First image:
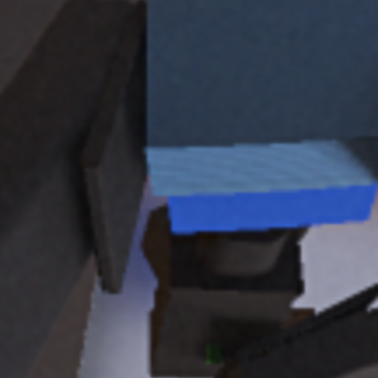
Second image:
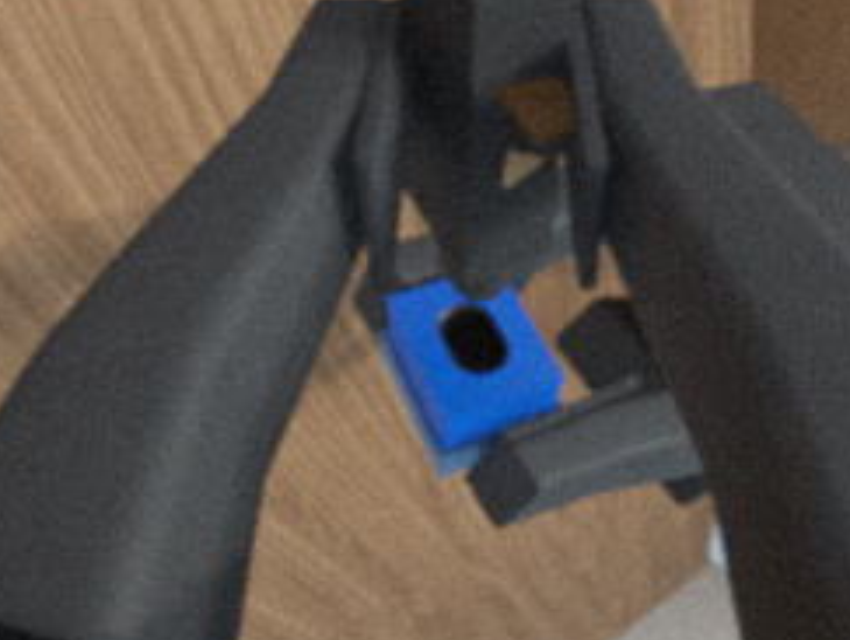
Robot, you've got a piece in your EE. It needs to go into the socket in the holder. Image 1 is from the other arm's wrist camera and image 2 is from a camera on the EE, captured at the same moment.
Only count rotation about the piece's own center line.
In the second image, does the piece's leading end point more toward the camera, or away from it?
Away
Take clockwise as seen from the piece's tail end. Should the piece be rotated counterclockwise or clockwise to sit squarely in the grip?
Clockwise
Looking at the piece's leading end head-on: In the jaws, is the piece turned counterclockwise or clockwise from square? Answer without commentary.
Clockwise
